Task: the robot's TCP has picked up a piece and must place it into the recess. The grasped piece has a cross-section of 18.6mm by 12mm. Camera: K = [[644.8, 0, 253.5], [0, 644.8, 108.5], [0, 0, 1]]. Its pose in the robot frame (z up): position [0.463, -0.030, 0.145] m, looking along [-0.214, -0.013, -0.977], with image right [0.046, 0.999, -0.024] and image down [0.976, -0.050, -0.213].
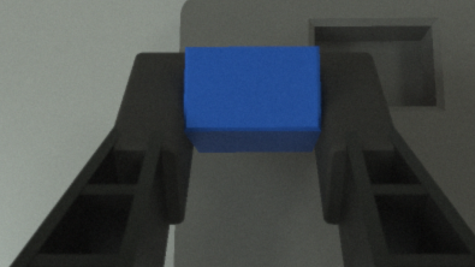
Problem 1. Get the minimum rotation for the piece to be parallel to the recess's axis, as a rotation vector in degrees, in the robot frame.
[0, 0, 0]

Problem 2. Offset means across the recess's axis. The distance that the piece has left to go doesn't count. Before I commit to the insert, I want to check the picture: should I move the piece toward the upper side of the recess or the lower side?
Move it toward the upper side in the picture.

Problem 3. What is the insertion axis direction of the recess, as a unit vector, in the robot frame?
[0.00, 0.00, -1.00]

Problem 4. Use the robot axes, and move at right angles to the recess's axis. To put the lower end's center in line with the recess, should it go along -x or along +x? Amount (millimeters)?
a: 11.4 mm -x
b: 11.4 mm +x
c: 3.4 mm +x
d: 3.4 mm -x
a

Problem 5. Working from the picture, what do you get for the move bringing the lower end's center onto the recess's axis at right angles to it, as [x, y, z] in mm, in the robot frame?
[-11.4, 22.9, 0.0]
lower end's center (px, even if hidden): (255, 117)
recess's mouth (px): (375, 64)
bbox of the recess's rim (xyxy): [314, 23, 438, 105]
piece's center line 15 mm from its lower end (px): (253, 96)
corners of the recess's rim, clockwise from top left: (314, 24), (433, 23), (438, 105), (316, 105)
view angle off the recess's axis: 19 deg
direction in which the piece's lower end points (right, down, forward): [0.02, 0.21, 0.98]
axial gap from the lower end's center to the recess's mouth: 11.6 mm
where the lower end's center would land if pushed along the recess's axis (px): (256, 129)
